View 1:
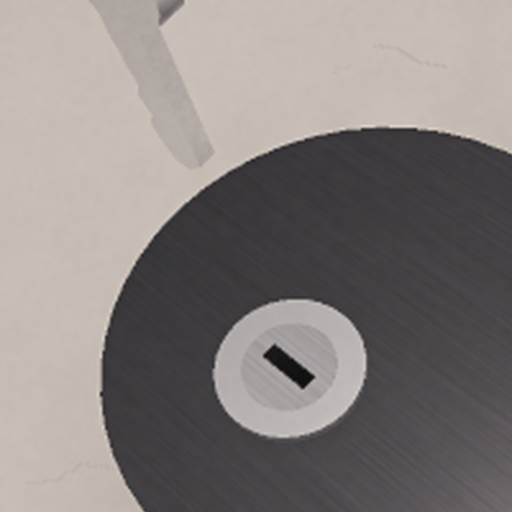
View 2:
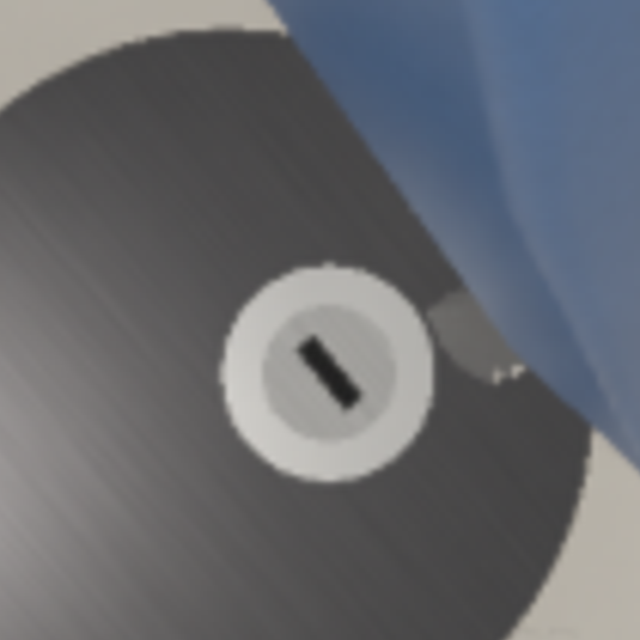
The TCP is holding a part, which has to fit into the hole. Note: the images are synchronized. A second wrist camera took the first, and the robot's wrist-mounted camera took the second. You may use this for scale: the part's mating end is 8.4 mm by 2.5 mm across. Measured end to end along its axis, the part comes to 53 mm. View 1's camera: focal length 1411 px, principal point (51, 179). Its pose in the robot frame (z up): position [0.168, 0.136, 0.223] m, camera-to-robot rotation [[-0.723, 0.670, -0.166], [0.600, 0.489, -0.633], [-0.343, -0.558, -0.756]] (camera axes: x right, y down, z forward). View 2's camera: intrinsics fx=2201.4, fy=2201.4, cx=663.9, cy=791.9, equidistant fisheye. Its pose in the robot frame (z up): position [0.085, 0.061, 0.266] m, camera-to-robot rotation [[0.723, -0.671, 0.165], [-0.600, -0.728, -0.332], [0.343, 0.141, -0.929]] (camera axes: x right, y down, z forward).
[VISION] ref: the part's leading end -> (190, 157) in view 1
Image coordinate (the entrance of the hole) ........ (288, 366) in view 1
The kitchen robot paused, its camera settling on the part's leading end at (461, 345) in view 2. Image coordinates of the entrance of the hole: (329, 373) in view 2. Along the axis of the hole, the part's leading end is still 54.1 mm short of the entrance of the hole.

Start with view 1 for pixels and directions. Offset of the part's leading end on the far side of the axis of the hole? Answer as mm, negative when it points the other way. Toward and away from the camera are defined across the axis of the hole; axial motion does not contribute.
0
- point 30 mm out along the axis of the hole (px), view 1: (239, 261)
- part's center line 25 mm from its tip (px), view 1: (126, 22)
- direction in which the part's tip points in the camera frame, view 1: [0.34, 0.56, 0.76]
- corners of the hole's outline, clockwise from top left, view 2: (293, 350), (313, 333), (365, 396), (345, 413)
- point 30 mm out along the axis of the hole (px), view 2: (394, 359)
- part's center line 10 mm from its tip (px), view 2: (494, 338)
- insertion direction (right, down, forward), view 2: [-0.34, -0.14, 0.93]
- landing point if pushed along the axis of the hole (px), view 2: (329, 373)
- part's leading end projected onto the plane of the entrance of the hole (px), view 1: (288, 366)
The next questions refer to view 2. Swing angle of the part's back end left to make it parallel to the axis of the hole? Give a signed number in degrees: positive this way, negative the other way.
0
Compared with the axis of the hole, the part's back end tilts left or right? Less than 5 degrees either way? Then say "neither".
neither
